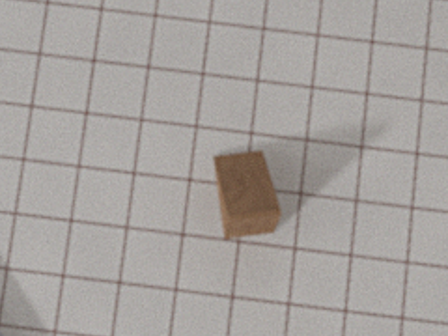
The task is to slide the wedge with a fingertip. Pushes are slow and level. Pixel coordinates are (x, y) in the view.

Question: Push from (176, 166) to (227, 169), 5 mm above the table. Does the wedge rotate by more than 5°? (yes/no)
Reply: yes

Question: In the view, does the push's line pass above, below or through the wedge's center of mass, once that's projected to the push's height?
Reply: Above it

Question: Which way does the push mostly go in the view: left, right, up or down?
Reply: right
